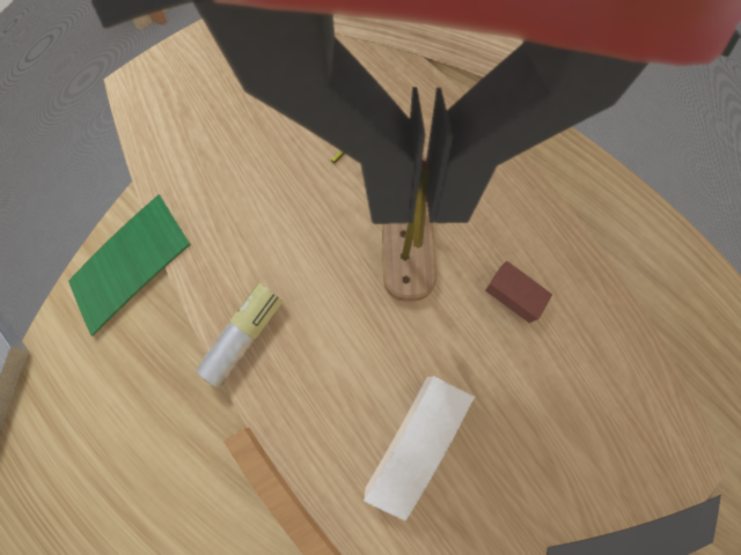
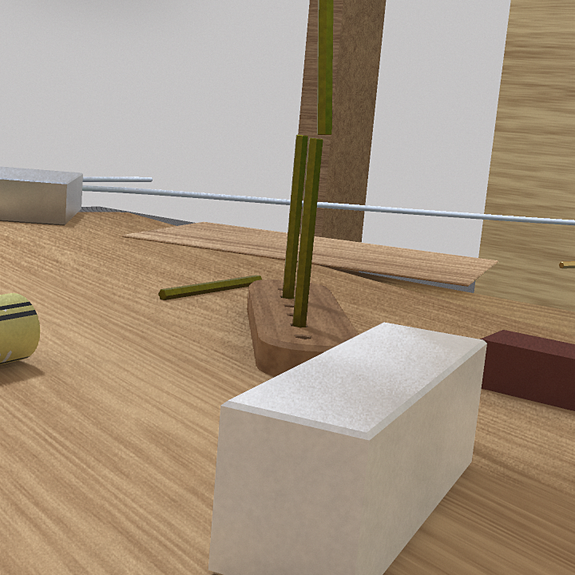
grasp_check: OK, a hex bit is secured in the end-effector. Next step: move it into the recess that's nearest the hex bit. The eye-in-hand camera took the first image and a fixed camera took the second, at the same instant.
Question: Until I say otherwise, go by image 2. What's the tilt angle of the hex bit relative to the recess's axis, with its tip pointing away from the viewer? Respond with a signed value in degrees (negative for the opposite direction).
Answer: 0
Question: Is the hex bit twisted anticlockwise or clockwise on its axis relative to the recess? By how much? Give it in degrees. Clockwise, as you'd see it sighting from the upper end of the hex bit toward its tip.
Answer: Hard to tell from this view: probably between 4 deg clockwise and 25 deg anticlockwise. A closer look or another angle would help.
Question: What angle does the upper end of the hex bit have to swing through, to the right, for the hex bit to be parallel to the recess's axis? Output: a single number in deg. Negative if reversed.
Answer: 5
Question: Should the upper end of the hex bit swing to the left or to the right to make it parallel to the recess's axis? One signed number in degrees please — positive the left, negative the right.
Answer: -5
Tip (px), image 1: (417, 243)
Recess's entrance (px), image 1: (406, 279)
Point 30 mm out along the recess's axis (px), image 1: (412, 257)
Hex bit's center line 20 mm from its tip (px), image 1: (419, 218)
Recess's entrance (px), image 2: (303, 336)
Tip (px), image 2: (324, 134)
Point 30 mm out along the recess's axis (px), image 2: (315, 202)
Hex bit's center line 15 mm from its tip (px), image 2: (325, 62)
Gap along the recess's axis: 44.6 mm
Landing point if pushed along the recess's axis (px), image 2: (305, 337)
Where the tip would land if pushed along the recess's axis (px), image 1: (407, 280)
